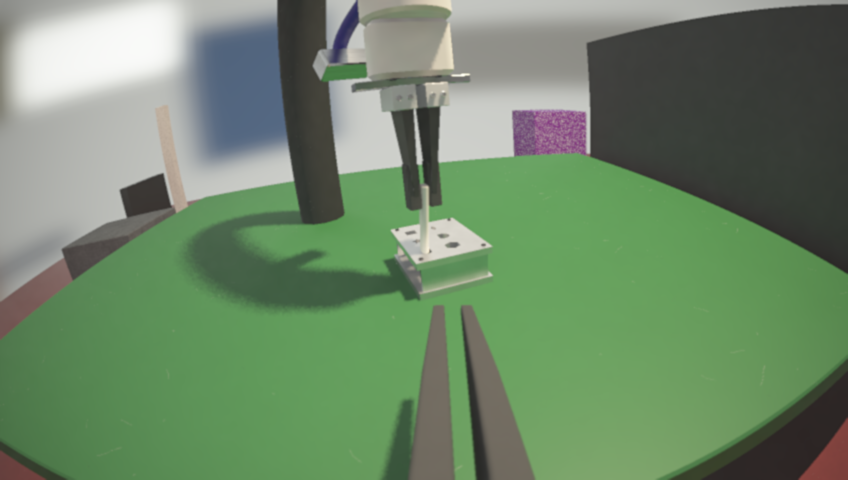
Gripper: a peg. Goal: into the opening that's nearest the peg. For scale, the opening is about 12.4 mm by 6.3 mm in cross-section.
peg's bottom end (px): (424, 250)
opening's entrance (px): (426, 250)
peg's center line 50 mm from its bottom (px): (423, 191)
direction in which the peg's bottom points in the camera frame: [0.00, 0.90, 0.43]
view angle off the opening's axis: 67 degrees
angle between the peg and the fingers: 6 degrees
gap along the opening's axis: 0.7 mm
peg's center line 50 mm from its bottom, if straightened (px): (418, 191)
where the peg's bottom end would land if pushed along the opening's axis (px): (424, 251)

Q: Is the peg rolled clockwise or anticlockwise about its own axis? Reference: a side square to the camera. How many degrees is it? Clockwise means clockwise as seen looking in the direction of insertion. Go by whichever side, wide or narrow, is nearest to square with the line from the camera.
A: Unclear from this view: somewhere between 15 degrees clockwise and 19 degrees anticlockwise. A closer look or another angle would help.

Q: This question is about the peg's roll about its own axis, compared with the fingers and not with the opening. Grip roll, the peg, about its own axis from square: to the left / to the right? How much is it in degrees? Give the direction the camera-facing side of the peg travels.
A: Can't tell exactly from this view: probably between 11 degrees left and 23 degrees right. I'd look again from closer, or from another side.

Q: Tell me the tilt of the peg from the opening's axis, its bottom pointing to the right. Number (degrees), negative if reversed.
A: -5

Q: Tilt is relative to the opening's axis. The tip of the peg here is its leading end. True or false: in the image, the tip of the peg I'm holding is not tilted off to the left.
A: False

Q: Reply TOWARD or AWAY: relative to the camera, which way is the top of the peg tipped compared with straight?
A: TOWARD

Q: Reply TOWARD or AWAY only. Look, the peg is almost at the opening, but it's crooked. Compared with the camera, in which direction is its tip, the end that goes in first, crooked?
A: AWAY

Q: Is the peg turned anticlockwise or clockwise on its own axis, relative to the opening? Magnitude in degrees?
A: Can't tell exactly from this view: somewhere between 29 degrees clockwise and 4 degrees anticlockwise. I'd look again from closer, or from another side.

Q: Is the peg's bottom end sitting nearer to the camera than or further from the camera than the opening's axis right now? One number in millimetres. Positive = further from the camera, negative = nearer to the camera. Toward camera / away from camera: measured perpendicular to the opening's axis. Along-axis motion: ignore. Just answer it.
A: -0.6
